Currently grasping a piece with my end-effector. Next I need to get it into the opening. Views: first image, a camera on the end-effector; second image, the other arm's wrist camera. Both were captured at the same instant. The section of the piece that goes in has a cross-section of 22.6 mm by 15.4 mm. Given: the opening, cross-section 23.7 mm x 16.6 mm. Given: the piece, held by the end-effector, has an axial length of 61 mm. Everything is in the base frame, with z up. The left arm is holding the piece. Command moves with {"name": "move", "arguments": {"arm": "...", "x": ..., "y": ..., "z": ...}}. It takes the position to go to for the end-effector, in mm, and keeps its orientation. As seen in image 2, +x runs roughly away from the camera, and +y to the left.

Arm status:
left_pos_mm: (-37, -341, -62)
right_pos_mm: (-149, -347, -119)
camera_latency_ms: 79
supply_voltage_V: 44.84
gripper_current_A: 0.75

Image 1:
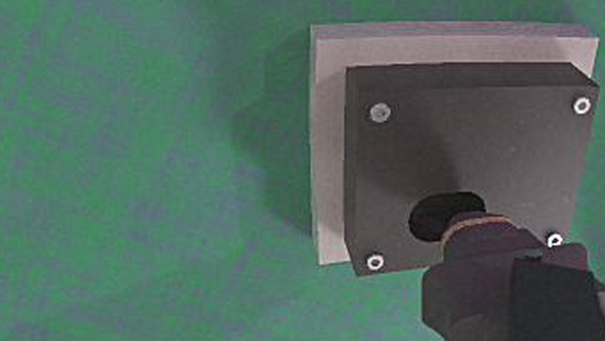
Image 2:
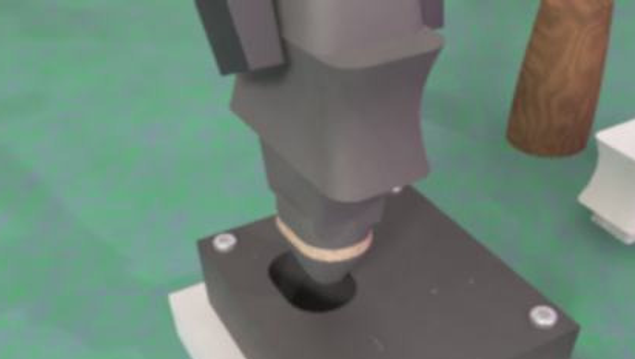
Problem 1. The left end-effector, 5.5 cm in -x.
{"name": "move", "arguments": {"arm": "left", "x": -92, "y": -341, "z": -62}}
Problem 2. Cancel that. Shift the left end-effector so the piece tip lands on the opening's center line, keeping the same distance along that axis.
{"name": "move", "arguments": {"arm": "left", "x": -34, "y": -338, "z": -62}}
